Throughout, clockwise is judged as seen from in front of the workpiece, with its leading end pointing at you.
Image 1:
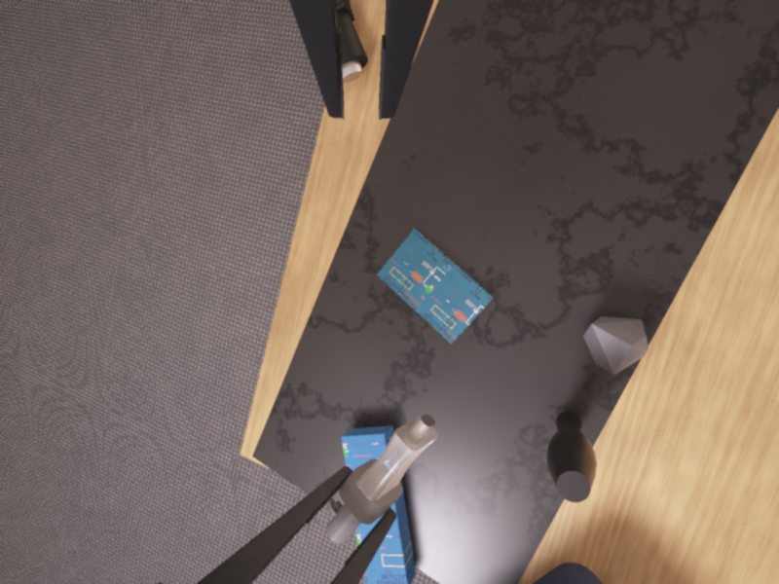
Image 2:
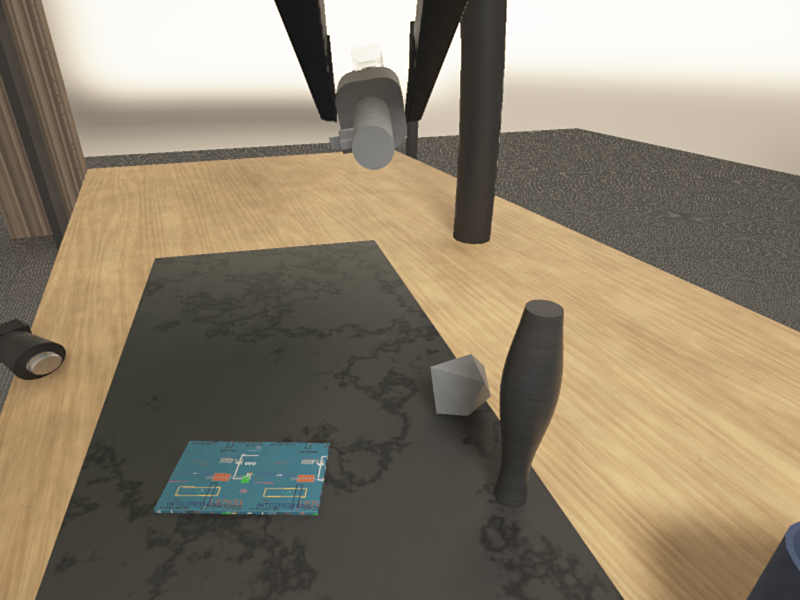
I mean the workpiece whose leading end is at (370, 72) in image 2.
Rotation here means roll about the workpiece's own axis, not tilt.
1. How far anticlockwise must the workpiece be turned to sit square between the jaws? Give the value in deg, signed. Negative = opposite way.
9

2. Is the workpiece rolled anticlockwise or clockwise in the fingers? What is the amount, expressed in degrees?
Clockwise, 9°

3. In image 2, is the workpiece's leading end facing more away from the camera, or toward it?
Away

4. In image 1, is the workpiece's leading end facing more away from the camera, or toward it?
Toward
